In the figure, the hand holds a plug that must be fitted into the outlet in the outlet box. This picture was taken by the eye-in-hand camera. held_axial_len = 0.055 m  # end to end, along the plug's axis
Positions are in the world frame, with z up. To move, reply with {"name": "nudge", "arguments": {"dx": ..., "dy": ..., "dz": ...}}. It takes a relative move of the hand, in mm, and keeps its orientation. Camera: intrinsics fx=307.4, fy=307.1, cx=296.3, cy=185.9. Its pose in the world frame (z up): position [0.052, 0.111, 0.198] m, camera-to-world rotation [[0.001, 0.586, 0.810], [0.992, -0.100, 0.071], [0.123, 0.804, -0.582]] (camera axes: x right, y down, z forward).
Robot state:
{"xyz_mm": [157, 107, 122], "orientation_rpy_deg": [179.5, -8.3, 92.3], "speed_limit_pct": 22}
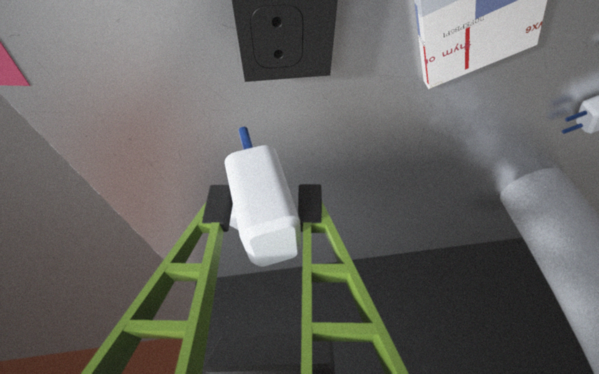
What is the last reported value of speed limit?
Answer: 22%

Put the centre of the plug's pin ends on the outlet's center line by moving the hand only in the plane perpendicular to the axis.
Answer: {"name": "nudge", "arguments": {"dx": -12, "dy": 21, "dz": 0}}

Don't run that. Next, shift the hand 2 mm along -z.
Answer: {"name": "nudge", "arguments": {"dx": 0, "dy": 0, "dz": -2}}
